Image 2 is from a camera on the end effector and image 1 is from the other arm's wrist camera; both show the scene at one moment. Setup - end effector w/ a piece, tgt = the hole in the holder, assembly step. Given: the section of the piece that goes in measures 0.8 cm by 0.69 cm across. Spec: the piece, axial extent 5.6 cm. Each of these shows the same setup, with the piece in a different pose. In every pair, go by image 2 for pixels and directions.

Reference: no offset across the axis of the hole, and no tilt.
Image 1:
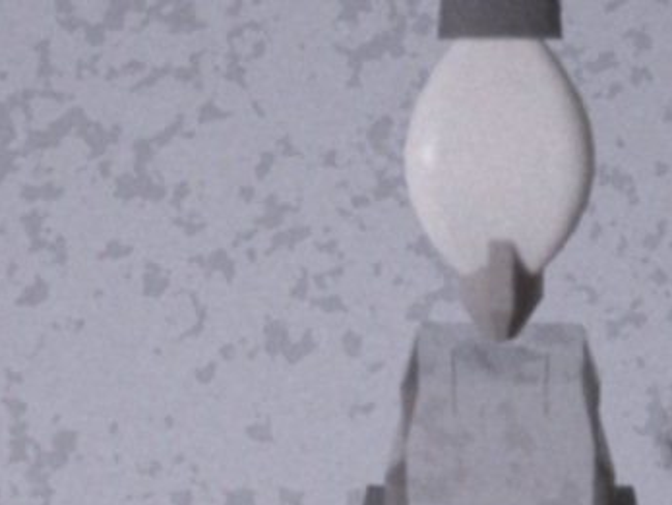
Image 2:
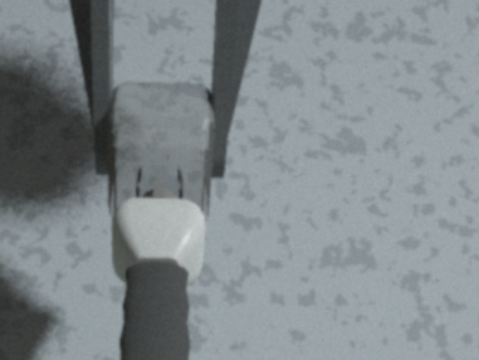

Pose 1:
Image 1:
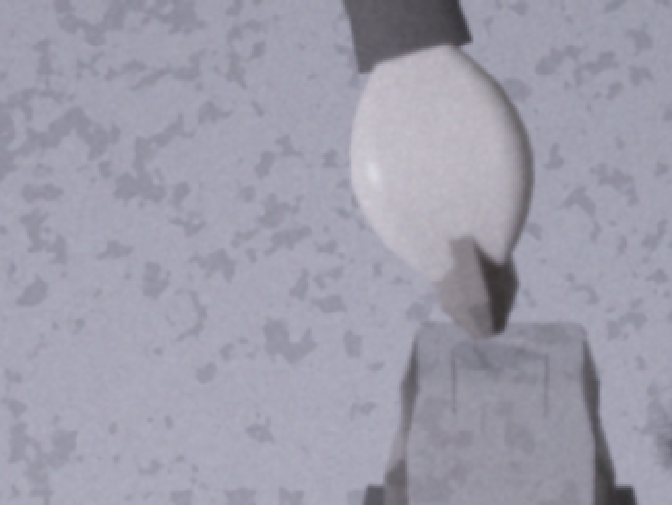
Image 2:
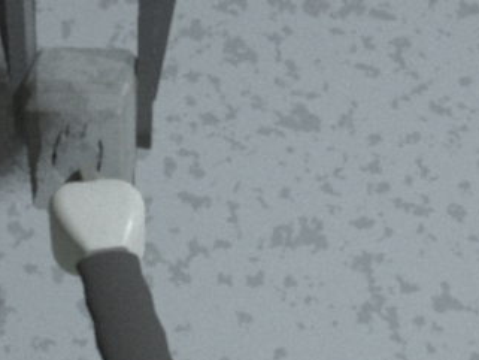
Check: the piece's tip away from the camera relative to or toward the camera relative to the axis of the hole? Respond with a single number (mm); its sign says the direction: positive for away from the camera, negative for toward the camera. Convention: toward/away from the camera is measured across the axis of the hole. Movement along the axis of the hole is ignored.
1.7
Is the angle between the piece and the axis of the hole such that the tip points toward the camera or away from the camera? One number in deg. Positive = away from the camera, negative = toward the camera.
-2
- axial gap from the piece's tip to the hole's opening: 0.7 mm

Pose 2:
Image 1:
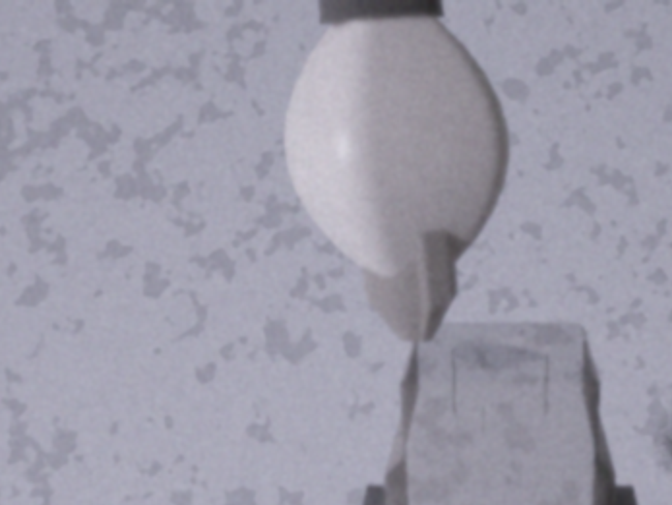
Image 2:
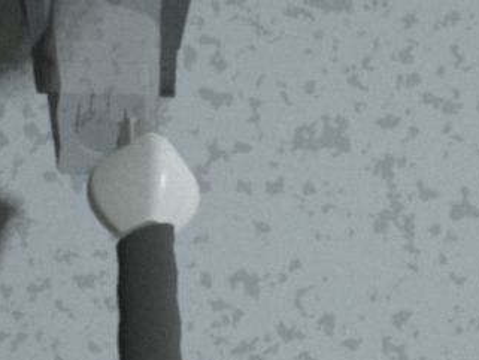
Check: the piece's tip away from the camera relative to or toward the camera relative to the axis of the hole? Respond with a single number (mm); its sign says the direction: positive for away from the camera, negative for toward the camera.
-4.8
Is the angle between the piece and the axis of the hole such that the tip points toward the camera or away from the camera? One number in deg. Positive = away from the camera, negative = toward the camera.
1
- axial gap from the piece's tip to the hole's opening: 2.3 mm

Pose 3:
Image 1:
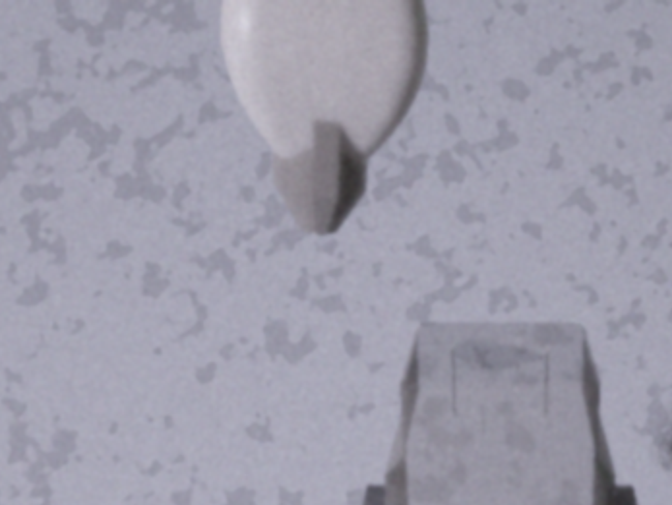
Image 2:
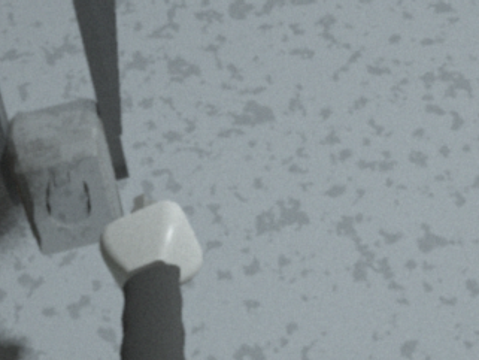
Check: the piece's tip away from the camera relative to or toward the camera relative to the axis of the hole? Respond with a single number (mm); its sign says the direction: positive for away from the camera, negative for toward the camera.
-1.9
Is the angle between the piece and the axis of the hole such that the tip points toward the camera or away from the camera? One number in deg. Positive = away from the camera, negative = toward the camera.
2
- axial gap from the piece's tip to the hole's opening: 9.7 mm

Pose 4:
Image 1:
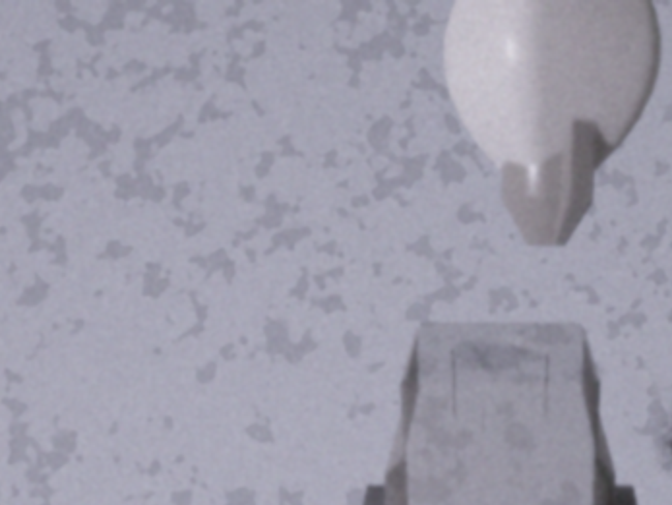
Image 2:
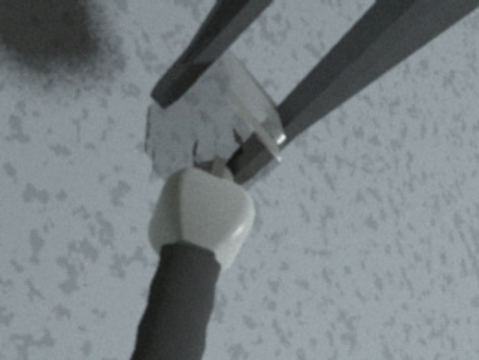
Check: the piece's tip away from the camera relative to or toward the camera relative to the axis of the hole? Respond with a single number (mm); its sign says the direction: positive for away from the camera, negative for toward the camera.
-3.8
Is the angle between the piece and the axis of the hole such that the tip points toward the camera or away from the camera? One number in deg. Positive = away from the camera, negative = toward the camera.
-7
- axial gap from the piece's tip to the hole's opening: 8.6 mm

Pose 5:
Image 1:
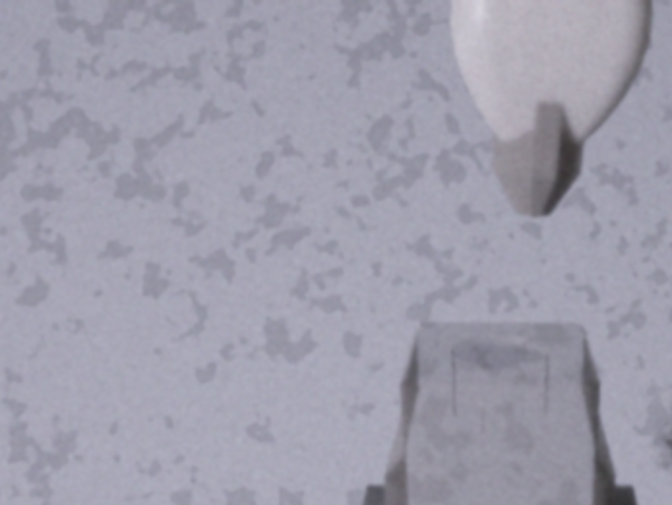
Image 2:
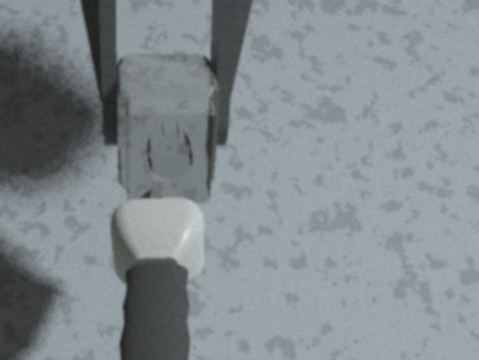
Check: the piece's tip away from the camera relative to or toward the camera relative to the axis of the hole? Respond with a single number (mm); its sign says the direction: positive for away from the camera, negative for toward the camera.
0.9
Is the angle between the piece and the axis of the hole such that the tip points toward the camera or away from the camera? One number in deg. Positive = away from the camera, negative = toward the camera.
2
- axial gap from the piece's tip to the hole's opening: 10.6 mm
